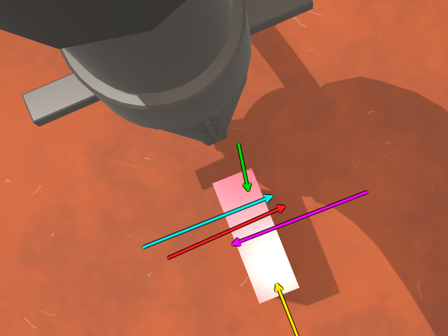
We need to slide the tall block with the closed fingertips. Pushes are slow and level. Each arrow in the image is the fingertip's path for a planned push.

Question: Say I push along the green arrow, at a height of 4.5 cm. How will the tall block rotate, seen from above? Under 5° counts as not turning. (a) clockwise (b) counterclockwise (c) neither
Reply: c

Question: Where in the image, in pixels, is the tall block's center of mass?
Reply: (259, 239)

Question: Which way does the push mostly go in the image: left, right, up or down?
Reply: down

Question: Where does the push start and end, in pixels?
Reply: From (238, 143) to (248, 190)
